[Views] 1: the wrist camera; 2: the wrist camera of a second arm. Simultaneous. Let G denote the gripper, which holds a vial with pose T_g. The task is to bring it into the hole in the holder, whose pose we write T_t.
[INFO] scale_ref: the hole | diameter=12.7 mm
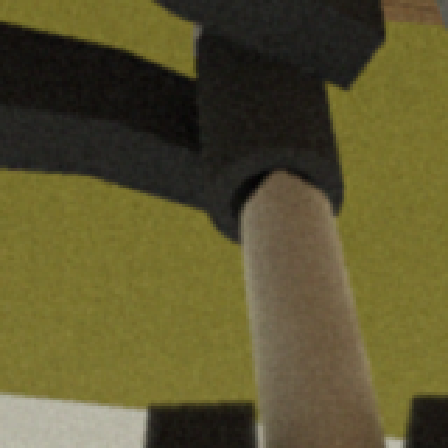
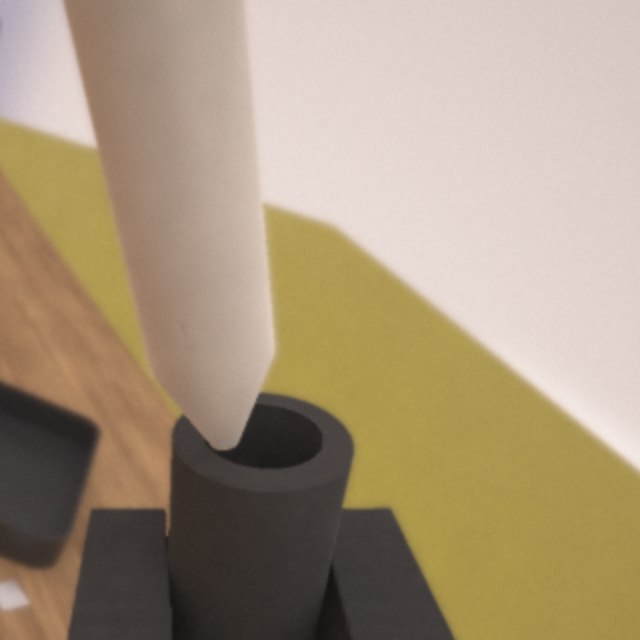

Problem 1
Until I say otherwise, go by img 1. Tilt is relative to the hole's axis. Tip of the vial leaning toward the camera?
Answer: No

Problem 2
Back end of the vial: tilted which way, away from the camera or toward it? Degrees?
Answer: Toward the camera, 14°

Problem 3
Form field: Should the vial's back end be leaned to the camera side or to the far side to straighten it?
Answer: The back end should be leaned 14° to the far side.

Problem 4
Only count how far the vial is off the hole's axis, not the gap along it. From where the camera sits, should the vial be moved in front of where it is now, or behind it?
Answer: behind

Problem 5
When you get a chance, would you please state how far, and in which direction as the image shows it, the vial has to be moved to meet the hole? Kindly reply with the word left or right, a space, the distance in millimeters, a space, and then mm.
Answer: left 1 mm

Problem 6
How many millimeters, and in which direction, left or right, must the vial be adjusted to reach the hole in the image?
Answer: 1 mm, left

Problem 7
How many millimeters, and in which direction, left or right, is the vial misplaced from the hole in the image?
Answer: 1 mm, right
